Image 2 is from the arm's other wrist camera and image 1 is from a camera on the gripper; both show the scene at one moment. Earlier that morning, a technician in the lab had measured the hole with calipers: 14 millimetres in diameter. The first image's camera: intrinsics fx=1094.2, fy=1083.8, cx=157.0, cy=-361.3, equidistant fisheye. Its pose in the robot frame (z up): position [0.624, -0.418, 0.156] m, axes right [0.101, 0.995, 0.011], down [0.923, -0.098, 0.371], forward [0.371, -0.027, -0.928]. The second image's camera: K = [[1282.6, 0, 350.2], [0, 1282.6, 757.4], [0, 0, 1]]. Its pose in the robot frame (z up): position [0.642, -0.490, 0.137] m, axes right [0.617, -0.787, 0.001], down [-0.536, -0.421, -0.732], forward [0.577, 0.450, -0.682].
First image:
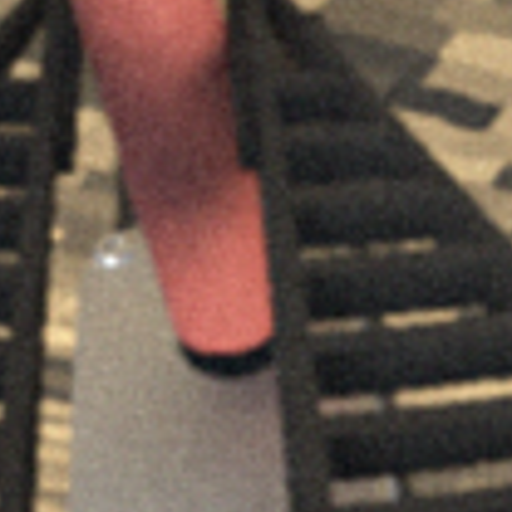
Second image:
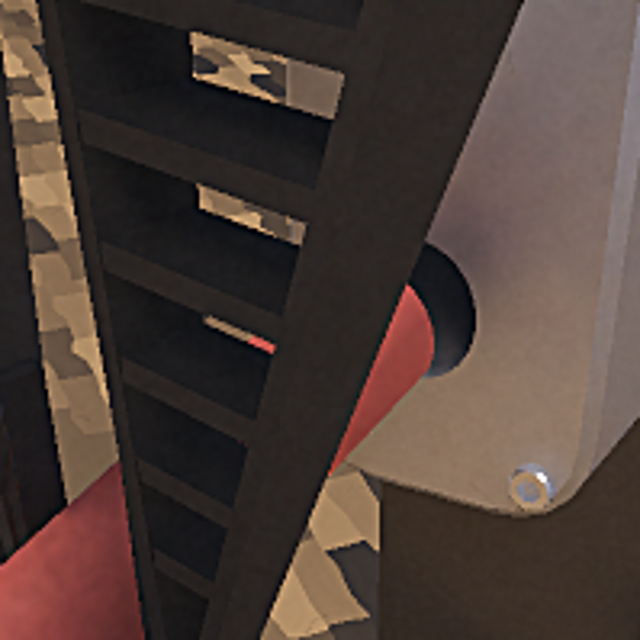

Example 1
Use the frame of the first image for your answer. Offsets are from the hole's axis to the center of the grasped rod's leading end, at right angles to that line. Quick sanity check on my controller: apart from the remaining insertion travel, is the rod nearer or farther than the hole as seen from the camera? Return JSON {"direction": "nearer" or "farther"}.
{"direction": "nearer"}
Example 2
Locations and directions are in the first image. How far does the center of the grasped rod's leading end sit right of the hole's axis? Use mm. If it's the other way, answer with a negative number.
0.2
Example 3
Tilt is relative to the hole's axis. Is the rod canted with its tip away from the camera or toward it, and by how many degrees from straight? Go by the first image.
Tip toward the camera, 8°
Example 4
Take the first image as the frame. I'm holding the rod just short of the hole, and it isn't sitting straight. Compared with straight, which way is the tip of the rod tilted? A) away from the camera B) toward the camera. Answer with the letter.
B
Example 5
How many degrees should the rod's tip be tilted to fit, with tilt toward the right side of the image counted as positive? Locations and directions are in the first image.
4°
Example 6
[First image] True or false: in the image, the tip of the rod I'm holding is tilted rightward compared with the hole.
False
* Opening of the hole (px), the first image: [235, 331]
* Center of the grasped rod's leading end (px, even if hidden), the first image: [229, 314]
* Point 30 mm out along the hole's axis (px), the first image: [175, 187]
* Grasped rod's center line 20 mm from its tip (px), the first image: [197, 195]
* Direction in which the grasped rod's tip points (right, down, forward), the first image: [0.20, 0.95, 0.22]
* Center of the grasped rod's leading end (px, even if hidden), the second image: [378, 320]
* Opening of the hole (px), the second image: [411, 309]
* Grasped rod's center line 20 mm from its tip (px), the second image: [259, 437]
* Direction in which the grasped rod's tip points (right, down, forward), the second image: [0.53, -0.68, 0.51]
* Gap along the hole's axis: 5.9 mm
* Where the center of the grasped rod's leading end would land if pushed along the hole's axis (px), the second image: [407, 297]
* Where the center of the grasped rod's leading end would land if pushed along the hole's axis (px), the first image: [239, 338]
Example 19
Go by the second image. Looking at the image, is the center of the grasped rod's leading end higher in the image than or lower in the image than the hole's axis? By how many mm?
1.2 mm higher
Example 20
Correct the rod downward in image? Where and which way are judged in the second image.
Yes
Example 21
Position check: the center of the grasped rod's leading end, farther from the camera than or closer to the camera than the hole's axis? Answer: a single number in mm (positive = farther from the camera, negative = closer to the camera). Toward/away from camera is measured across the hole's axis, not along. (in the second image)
-0.4
